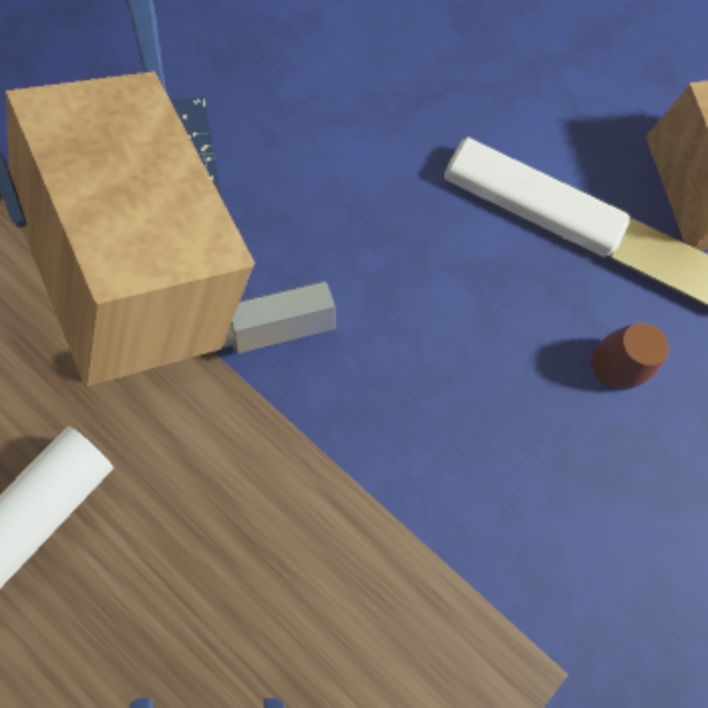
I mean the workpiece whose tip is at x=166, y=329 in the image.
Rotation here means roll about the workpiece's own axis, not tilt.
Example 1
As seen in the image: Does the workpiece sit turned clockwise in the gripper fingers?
Yes
